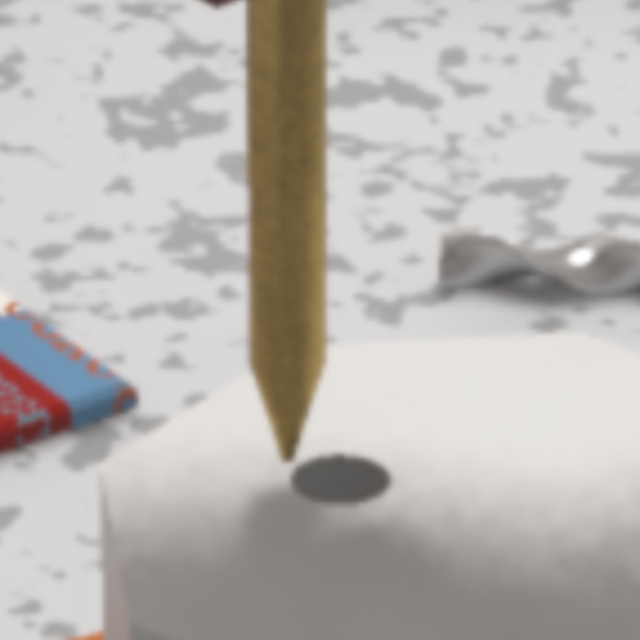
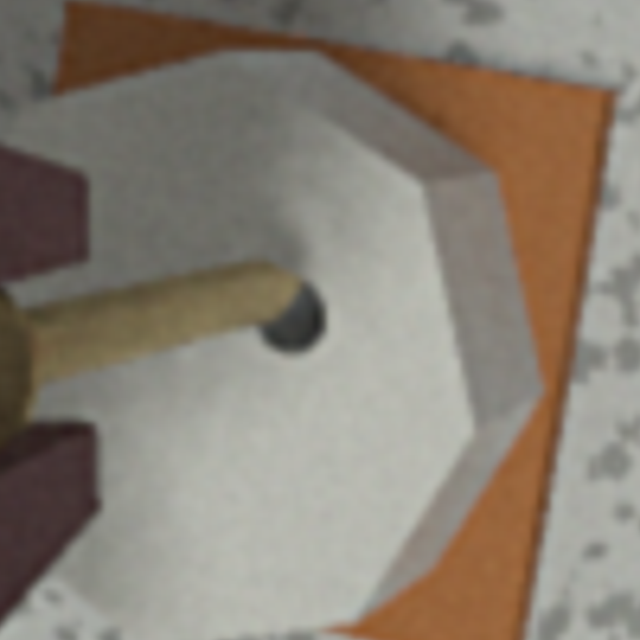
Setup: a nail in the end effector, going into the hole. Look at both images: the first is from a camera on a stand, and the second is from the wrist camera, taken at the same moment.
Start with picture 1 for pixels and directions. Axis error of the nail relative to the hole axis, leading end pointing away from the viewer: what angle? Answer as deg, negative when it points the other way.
0.0

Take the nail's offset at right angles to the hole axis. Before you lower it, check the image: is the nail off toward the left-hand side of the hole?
Yes

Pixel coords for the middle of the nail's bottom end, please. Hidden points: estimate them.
(287, 459)

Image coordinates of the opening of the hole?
(340, 479)

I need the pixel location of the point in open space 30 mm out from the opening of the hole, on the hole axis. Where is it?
(342, 103)

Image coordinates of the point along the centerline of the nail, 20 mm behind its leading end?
(287, 210)

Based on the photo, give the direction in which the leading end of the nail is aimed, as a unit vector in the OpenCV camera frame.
[-0.07, 0.84, 0.53]

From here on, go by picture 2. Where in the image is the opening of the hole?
(290, 315)

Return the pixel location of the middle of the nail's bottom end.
(299, 280)

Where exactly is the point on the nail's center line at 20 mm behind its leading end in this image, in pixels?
(194, 306)

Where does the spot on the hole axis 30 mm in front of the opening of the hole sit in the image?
(125, 362)

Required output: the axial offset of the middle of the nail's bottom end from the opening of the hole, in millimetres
2.0 mm

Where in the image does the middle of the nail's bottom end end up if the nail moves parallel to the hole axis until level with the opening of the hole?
(308, 278)

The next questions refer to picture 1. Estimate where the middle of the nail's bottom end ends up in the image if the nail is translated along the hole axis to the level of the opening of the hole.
(287, 484)

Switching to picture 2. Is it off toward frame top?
Yes

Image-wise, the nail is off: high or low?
High
